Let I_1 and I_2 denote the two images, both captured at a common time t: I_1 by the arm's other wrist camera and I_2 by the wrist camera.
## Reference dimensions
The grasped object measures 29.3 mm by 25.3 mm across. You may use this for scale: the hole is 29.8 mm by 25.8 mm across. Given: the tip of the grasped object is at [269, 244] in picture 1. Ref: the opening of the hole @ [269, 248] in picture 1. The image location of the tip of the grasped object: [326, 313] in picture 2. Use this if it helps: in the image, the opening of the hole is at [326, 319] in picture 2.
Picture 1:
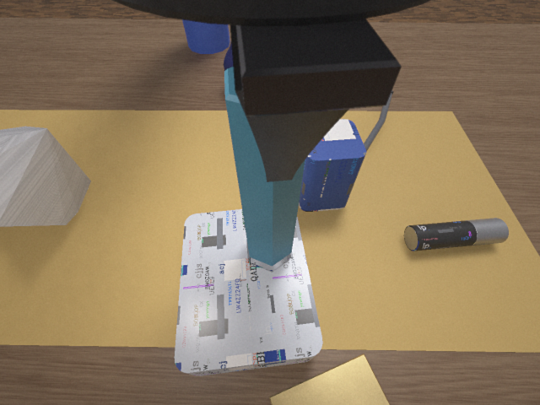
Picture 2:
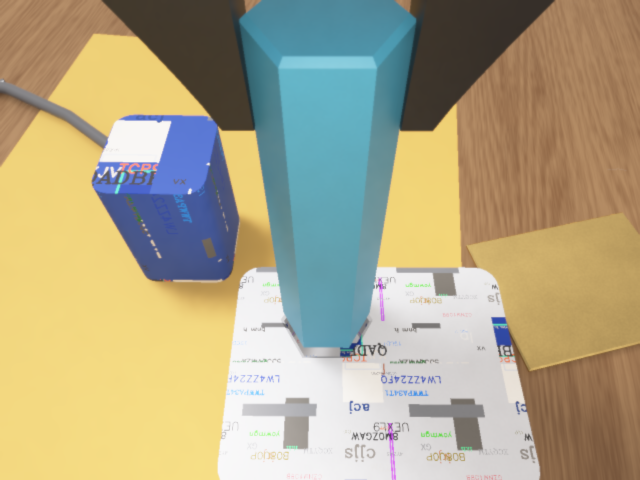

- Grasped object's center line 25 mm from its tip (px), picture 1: [269, 223]
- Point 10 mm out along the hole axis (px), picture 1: [269, 240]
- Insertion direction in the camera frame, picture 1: [0.01, 0.57, 0.82]
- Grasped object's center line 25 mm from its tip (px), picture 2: [326, 275]
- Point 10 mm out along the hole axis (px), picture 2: [326, 306]
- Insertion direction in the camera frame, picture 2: [0.01, 0.57, 0.82]
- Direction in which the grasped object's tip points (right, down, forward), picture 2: [0.00, 0.57, 0.82]
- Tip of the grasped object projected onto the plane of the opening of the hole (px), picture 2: [326, 319]
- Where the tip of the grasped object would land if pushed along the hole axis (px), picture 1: [269, 248]
